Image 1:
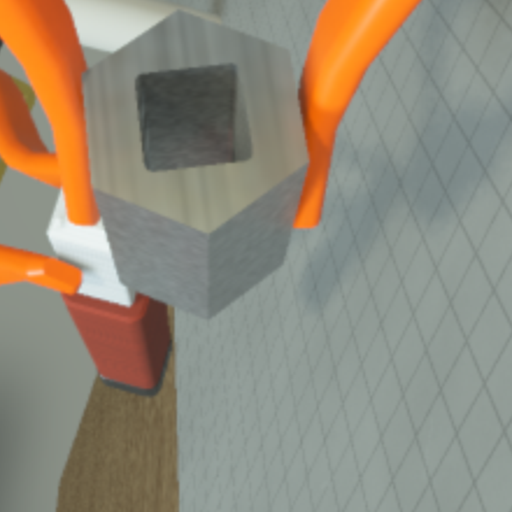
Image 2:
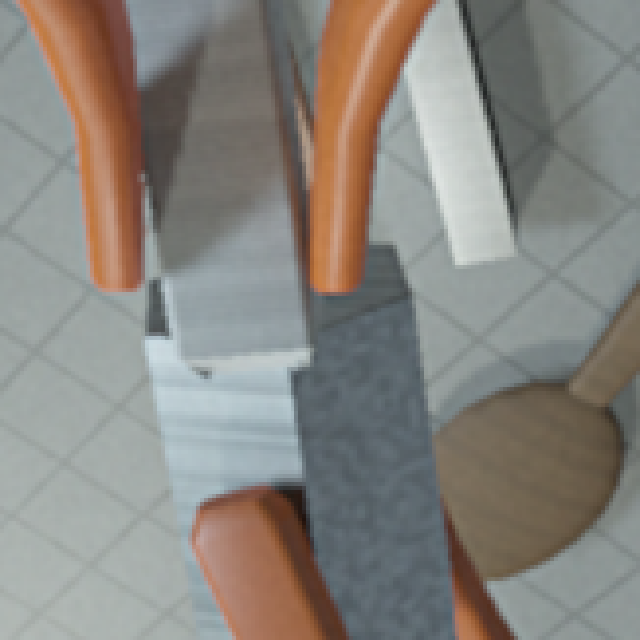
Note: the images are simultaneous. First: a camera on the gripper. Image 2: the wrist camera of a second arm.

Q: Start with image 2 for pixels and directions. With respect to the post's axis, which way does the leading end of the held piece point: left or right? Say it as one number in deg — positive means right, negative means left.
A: 0

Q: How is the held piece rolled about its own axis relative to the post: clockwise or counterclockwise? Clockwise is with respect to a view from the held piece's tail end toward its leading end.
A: Counterclockwise

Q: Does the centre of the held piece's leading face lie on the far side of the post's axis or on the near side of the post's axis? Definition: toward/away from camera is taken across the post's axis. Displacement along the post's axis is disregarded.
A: Far side

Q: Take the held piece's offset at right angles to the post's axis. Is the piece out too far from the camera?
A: Yes

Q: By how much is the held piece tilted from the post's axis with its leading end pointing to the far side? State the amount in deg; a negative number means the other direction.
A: 1
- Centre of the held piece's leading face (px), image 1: (196, 229)
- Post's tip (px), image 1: (92, 205)
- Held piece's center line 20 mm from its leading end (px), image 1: (194, 170)
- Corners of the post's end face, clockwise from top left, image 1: (72, 168), (132, 184), (113, 242), (52, 226)
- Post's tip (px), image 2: (255, 353)
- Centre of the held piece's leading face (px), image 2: (274, 285)
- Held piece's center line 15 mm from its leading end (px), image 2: (302, 467)
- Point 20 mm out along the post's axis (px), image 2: (295, 611)
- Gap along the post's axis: 0 mm
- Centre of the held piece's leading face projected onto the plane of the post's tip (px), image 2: (273, 282)
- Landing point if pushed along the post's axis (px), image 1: (196, 230)

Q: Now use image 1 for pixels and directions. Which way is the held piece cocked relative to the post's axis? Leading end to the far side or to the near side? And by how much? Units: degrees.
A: 1° to the near side

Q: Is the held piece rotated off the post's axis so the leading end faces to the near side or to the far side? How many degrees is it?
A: 1° to the near side
